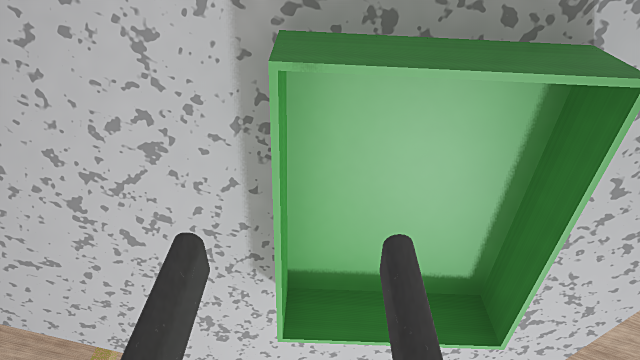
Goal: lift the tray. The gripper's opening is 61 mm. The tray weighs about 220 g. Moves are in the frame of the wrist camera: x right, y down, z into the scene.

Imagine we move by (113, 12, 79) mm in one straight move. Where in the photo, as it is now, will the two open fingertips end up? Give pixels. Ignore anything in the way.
(452, 248) and (562, 249)

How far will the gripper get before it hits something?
All the way
